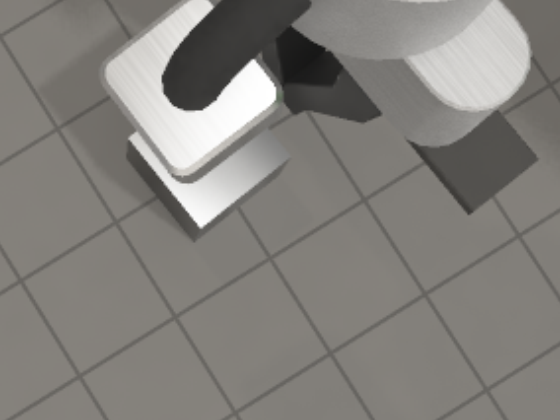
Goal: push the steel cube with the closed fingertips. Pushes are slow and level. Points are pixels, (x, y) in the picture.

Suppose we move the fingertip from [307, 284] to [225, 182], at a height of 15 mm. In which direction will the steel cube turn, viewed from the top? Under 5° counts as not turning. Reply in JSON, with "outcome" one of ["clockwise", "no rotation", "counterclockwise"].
{"outcome": "no rotation"}
